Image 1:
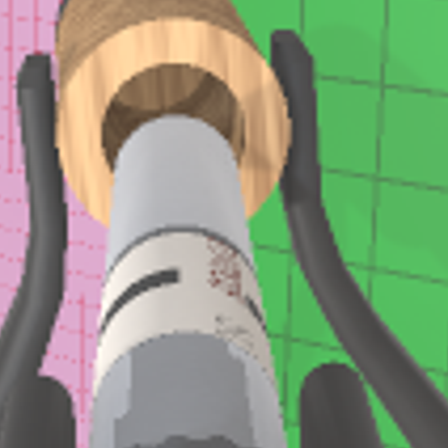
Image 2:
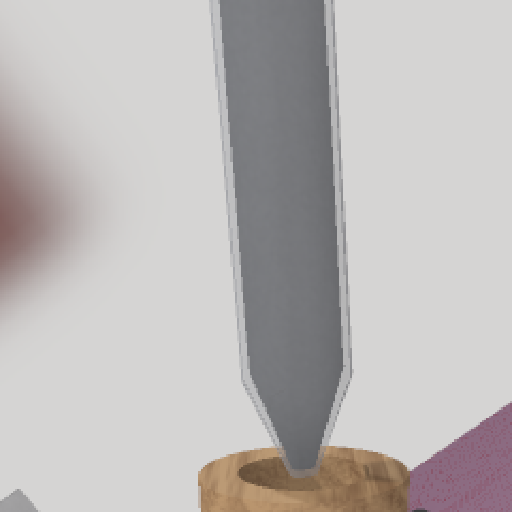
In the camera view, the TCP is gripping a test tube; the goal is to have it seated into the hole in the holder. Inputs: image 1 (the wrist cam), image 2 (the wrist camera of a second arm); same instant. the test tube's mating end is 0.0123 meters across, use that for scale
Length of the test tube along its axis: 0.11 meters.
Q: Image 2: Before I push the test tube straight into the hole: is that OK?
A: Not yet. Swing the test tube's back end 2.9° right, pivoting on its leading end. Move the test tube 2 mm away from the camera. Then slide it straight in.
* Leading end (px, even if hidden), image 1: (175, 153)
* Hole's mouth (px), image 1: (173, 134)
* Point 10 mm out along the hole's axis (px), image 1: (179, 156)
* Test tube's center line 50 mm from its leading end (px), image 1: (180, 285)
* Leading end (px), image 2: (303, 474)
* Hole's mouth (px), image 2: (303, 471)
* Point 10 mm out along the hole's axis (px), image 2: (302, 386)
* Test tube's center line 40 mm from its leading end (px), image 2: (278, 95)
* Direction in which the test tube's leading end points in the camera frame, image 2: [0.07, 0.95, 0.29]
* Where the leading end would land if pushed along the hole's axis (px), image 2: (303, 475)
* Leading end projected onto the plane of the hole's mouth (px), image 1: (175, 152)
